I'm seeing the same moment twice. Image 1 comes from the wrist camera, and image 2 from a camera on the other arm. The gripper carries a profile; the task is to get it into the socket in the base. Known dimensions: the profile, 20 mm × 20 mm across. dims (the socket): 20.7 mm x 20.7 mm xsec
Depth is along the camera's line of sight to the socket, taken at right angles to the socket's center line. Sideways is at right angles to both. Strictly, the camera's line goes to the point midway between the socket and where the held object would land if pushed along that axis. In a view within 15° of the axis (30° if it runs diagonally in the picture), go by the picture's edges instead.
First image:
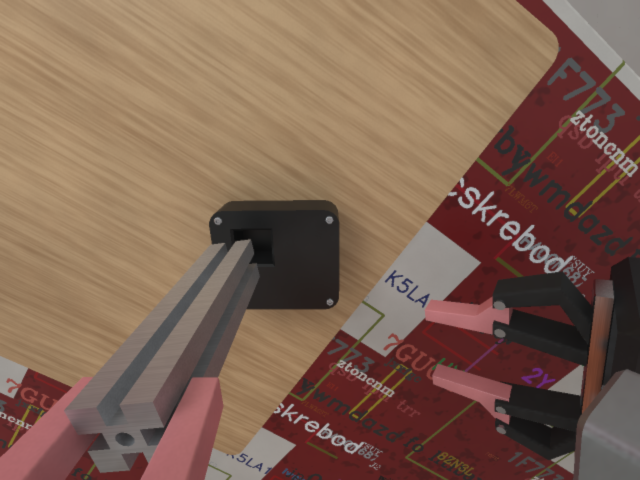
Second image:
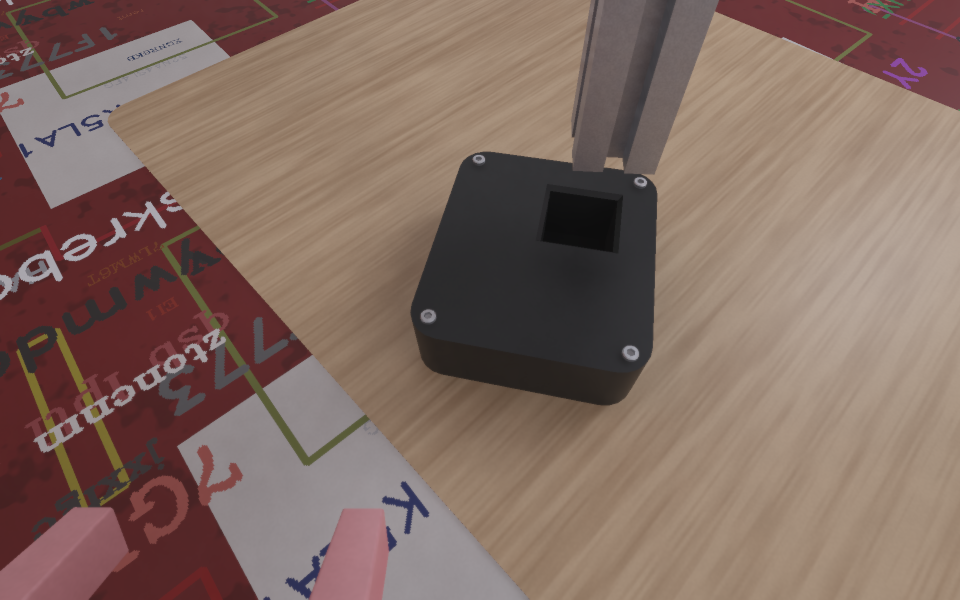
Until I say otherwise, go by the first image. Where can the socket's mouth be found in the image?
[252, 248]

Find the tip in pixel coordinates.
[235, 260]

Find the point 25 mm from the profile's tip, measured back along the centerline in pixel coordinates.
[219, 286]

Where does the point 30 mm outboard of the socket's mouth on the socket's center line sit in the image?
[239, 273]

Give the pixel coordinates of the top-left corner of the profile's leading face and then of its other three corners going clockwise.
[210, 244], [250, 239], [259, 276], [220, 281]

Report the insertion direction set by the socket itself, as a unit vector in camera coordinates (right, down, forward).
[0.02, -0.37, 0.93]

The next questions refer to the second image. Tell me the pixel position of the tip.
[610, 145]

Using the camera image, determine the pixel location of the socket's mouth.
[580, 216]

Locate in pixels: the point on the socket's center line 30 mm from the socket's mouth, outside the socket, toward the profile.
[600, 132]

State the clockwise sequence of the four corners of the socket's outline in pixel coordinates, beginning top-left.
[550, 187], [618, 197], [613, 249], [541, 237]

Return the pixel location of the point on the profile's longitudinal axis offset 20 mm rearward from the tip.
[629, 73]

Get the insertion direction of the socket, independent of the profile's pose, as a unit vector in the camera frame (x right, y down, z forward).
[0.01, 0.55, 0.83]

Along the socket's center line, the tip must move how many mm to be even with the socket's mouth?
24 mm

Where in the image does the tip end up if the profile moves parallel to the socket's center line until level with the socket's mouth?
[594, 211]

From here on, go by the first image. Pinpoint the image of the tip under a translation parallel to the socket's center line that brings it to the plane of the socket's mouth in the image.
[246, 242]

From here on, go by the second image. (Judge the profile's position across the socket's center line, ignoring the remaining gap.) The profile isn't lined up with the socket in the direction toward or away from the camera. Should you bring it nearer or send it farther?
Nearer

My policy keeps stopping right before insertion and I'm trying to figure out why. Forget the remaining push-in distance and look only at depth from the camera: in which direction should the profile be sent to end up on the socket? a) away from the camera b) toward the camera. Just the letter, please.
b

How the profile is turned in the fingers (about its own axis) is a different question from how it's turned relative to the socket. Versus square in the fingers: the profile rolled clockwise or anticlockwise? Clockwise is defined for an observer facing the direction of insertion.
Anticlockwise

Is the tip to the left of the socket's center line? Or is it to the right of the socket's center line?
Right

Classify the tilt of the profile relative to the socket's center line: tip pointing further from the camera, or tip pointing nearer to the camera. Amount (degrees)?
0°

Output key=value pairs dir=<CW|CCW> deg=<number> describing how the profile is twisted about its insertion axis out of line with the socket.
dir=CCW deg=8

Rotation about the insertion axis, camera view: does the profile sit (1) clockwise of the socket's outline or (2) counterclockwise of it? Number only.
2

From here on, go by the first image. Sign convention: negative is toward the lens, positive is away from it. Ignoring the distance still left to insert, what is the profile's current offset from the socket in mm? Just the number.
-1

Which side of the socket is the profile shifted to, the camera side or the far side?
The camera side, 1 mm.
